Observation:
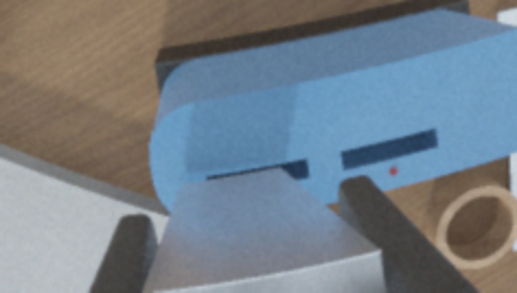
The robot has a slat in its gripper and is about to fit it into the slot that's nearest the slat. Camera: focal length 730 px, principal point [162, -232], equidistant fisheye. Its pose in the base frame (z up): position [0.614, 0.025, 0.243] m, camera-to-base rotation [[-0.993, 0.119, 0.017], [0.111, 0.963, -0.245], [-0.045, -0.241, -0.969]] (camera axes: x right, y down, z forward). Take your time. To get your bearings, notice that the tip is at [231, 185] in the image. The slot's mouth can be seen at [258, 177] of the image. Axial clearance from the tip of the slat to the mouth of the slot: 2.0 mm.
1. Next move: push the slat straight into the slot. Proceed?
Not yet. Tilt the slat's rear end 12° further from the camera, pivoting on its tip. Shift the slat 5.7 mm to the right. Then push it straight in.
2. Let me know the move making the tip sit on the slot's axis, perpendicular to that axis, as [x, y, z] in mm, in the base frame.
[-5.7, -0.3, 0.0]
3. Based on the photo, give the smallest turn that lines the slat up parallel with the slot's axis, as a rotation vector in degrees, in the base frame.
[-12, 1, 0]
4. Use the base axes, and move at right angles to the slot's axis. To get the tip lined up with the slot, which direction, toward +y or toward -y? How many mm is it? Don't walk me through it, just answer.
0.3 mm -y
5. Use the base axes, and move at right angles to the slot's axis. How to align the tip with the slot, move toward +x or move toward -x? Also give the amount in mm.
5.7 mm -x
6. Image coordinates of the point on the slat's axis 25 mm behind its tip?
[236, 200]
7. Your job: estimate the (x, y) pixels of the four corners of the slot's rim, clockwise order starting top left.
[205, 176], [307, 158], [310, 178], [209, 196]
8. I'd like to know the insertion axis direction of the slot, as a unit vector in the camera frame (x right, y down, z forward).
[0.05, 0.24, 0.97]
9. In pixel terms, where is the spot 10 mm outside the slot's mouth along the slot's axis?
[262, 193]
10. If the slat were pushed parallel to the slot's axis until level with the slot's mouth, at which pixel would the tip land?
[231, 182]
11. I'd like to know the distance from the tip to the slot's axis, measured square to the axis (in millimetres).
5.7
